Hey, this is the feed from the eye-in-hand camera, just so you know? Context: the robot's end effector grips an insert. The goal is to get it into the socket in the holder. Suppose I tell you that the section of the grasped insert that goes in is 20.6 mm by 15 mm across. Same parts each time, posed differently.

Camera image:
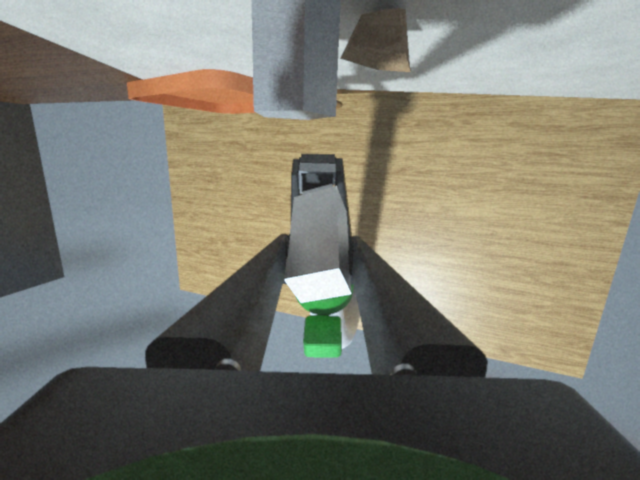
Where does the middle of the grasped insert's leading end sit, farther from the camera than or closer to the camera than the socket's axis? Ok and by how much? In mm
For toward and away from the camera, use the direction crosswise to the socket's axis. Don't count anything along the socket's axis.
0 mm

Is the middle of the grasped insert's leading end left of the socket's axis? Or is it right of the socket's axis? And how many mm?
Right, 3 mm

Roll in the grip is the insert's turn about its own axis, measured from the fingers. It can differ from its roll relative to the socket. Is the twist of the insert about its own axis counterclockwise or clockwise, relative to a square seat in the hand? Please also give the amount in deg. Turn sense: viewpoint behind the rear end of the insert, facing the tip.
Counterclockwise, 20 degrees

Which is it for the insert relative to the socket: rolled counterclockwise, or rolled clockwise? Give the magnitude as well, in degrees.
Counterclockwise, 20 degrees

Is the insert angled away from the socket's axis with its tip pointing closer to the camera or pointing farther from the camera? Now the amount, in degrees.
0 degrees
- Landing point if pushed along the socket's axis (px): (321, 183)
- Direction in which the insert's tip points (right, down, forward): [0.02, -0.73, 0.69]

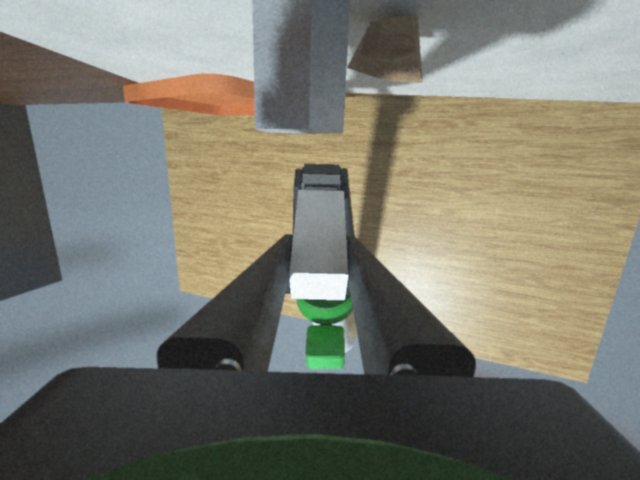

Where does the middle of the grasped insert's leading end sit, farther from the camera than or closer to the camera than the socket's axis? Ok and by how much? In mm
0 mm

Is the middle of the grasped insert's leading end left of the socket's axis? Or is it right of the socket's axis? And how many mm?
0 mm

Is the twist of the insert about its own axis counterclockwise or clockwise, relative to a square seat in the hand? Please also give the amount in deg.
0 degrees

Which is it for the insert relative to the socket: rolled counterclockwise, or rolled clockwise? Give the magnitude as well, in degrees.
0 degrees

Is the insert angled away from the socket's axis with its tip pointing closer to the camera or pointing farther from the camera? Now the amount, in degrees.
0 degrees
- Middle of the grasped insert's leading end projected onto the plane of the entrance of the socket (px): (320, 195)
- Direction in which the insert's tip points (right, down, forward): [0.02, -0.73, 0.68]

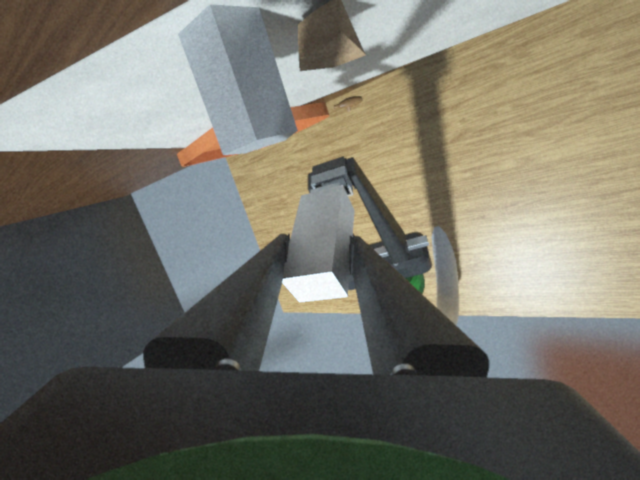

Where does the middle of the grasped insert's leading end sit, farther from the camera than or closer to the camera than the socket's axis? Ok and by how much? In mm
Closer, 6 mm

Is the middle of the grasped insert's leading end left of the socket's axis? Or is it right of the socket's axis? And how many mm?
Left, 2 mm

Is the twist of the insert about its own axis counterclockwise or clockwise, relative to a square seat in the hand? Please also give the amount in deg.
Counterclockwise, 25 degrees

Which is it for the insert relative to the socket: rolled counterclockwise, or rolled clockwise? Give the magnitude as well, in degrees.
Counterclockwise, 2 degrees

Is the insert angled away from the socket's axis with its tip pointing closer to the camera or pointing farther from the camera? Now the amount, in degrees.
Closer, 3 degrees
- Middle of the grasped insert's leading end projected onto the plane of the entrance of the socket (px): (329, 182)
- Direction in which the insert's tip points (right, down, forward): [0.13, -0.75, 0.65]
